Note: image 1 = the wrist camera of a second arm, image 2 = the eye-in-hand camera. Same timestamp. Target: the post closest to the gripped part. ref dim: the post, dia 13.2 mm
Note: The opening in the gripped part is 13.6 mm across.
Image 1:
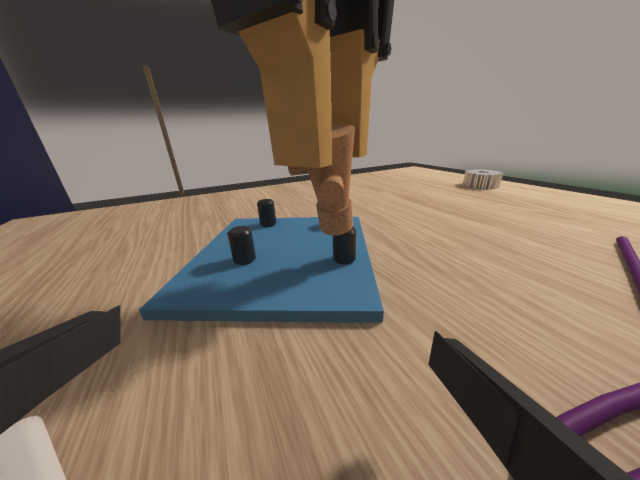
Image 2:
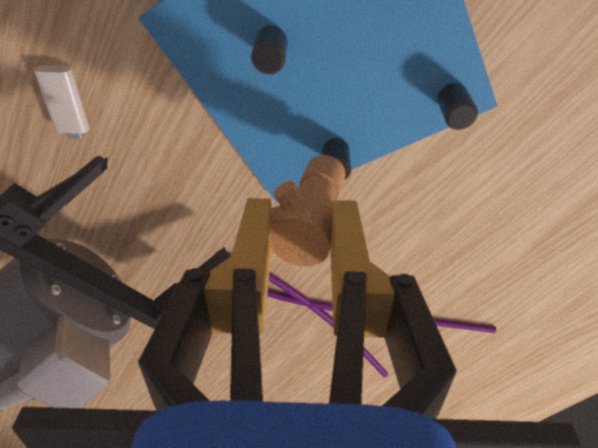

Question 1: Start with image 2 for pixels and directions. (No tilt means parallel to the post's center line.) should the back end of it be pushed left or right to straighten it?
right
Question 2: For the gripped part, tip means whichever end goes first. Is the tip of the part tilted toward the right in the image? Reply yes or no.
yes
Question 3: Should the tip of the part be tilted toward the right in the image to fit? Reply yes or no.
no
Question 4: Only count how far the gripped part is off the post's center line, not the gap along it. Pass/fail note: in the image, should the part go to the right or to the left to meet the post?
To the right
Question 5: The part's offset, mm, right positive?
-5.0 mm
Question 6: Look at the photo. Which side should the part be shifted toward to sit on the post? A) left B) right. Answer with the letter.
B
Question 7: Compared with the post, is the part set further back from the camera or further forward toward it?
Further forward
